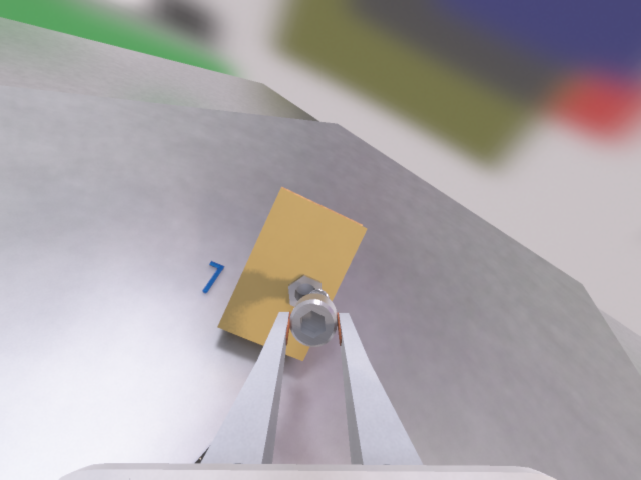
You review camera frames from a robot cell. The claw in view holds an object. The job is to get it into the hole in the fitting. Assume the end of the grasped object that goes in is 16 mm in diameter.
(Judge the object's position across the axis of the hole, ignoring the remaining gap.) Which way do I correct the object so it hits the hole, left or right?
left
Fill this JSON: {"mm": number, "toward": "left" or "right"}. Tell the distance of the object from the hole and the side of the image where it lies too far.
{"mm": 8.4, "toward": "right"}
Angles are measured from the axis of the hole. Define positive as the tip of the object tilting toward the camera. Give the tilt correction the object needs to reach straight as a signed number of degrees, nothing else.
6.5
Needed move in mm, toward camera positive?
-1.6 mm
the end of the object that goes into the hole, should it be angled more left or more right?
left
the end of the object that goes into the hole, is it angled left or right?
right
